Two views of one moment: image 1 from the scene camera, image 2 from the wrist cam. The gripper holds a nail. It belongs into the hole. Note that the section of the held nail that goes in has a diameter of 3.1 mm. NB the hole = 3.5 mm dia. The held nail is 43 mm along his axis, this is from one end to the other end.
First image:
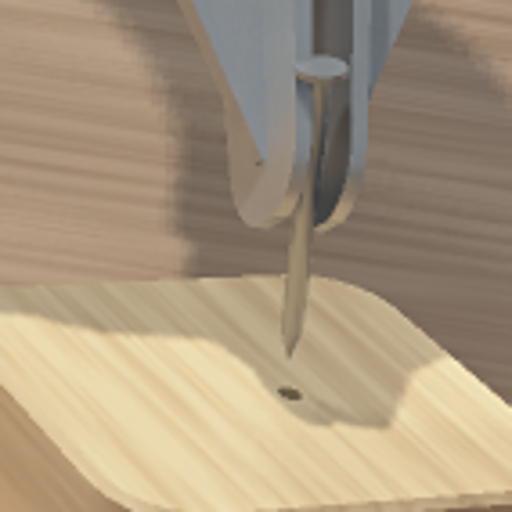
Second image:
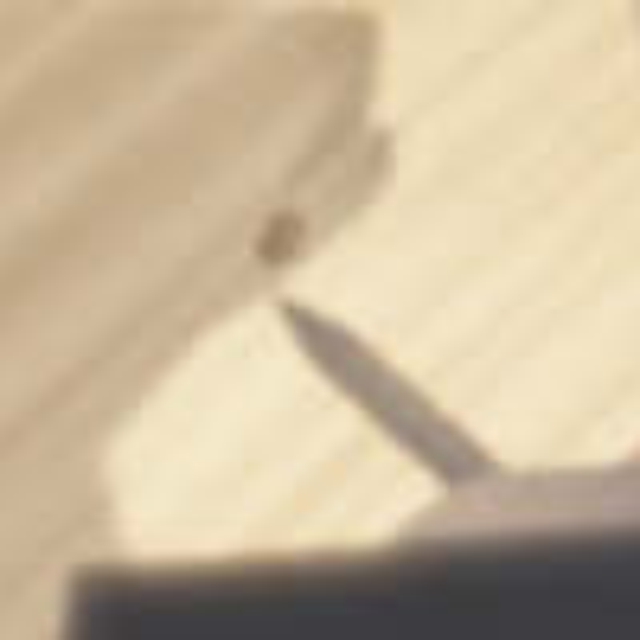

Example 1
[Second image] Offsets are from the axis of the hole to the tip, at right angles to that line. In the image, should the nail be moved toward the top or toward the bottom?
Top
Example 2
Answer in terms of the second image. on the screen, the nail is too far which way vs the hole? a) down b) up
a
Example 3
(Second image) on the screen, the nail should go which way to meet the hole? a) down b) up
b
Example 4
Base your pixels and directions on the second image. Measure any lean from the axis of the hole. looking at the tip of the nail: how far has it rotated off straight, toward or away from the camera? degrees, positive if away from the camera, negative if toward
-8°
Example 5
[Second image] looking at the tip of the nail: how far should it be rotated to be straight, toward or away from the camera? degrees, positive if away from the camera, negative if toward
+8°
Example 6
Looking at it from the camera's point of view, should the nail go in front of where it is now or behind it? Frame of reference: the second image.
behind
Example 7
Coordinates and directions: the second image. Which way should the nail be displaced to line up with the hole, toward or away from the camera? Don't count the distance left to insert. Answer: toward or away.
away
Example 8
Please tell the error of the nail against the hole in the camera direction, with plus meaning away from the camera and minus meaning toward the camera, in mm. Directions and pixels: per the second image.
-2 mm
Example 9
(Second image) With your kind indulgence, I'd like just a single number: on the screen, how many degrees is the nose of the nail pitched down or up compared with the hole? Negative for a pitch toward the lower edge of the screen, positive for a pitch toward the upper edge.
+5°
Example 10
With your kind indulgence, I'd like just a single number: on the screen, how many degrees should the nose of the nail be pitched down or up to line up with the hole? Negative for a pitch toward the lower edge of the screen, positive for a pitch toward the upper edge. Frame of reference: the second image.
-5°
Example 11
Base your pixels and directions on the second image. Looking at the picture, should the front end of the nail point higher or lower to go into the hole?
lower
